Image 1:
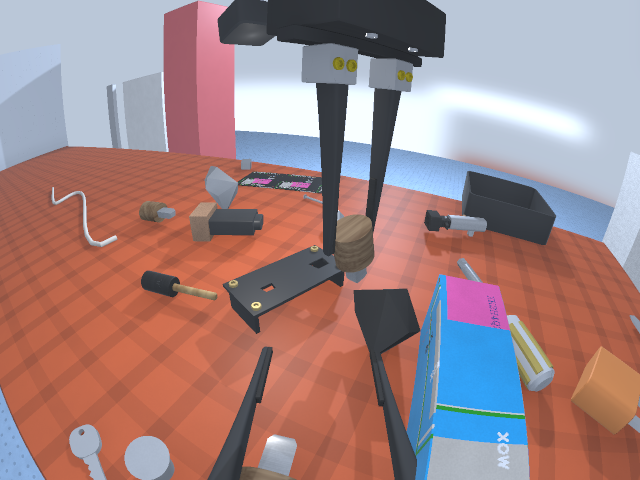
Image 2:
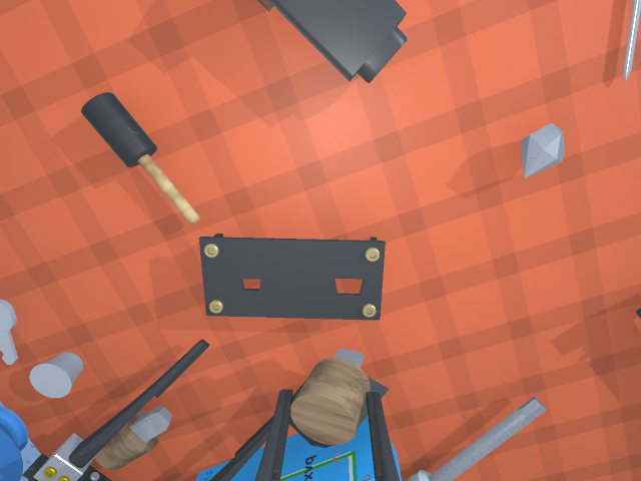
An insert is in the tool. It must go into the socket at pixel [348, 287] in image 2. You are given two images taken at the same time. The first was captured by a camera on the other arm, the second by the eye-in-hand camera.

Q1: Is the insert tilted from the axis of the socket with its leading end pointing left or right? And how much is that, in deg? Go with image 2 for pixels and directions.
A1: 17 degrees right
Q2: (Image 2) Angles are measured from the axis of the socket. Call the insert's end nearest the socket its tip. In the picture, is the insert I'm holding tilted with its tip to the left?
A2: No
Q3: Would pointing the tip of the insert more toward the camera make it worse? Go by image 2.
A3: No
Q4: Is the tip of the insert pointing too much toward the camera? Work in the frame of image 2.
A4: No
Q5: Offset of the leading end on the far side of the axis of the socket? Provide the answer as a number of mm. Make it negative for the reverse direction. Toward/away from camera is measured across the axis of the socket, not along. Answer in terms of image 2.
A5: 34.1
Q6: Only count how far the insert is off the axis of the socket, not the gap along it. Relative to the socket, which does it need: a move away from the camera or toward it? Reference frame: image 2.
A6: toward
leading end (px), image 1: x=357, y=278
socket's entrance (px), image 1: x=319, y=263
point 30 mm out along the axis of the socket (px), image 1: x=321, y=226
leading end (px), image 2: x=352, y=355
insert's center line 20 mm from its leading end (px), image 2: x=340, y=381
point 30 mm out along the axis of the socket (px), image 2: x=351, y=319
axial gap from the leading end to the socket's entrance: 4.1 mm
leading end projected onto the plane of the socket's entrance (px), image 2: x=352, y=350
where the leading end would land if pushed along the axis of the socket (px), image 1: x=357, y=283
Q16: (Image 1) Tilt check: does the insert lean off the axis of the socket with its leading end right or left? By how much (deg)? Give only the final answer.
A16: 11 degrees right
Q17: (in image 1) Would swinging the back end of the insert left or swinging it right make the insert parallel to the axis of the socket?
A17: right
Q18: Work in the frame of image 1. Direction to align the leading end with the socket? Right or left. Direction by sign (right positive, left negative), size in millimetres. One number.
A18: -27.4
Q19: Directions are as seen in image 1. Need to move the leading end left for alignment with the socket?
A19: yes
